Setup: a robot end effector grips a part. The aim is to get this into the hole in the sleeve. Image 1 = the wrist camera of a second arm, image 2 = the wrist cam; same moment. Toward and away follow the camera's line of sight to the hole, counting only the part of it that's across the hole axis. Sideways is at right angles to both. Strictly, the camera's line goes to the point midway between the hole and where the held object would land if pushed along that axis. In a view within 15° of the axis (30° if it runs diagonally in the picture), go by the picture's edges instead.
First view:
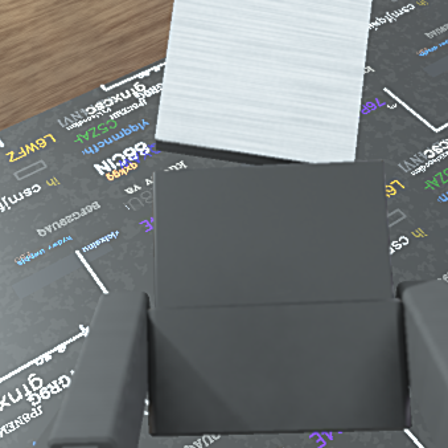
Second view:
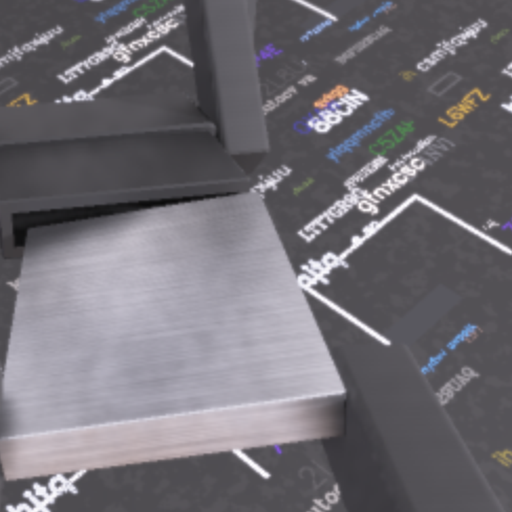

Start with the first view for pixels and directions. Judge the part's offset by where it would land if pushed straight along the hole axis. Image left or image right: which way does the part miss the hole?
Image left
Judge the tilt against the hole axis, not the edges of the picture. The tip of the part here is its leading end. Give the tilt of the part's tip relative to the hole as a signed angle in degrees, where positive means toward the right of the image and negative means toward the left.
-9°
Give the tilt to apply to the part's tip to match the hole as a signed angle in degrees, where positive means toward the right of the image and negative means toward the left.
+9°
